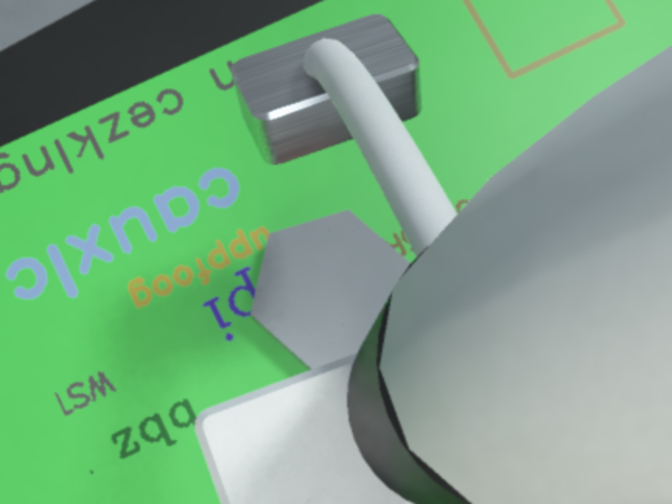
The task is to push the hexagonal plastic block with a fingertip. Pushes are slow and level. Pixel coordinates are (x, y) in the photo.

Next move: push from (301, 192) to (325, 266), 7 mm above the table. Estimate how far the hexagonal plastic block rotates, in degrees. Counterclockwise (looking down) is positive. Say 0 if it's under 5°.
0
